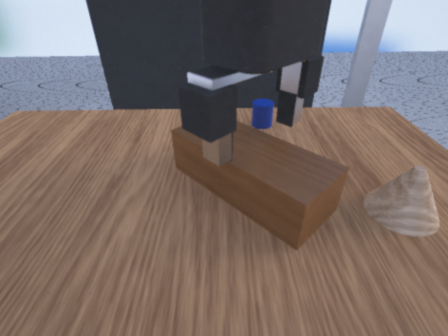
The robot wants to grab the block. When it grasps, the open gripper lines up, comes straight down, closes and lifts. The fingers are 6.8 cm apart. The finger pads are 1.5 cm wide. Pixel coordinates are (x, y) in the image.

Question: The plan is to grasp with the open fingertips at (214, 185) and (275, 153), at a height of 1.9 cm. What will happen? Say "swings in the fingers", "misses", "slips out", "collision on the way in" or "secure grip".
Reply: secure grip
